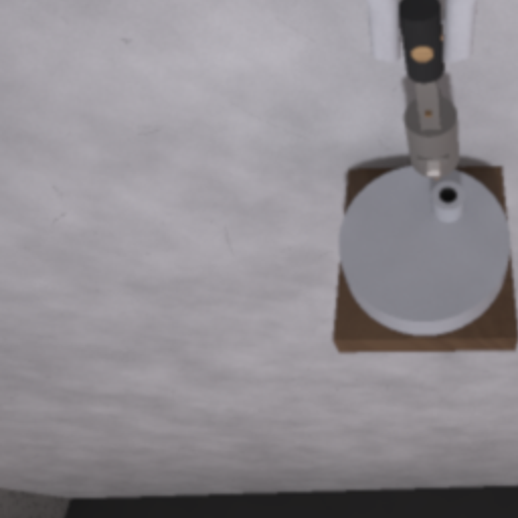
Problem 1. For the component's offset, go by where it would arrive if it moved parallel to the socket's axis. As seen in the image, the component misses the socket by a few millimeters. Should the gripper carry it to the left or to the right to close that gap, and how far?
To the right, 3.6 mm
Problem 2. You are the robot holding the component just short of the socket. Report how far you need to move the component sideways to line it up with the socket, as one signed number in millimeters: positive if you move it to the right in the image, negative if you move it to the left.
+3.6 mm
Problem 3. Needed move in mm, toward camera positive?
2.7 mm
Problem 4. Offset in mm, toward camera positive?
-2.7 mm
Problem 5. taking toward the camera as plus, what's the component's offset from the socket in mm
-2.7 mm
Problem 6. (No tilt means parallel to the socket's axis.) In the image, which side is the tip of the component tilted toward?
Right
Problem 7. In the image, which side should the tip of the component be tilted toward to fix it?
Left
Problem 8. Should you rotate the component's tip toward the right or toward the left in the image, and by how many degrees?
Toward the left, 2°
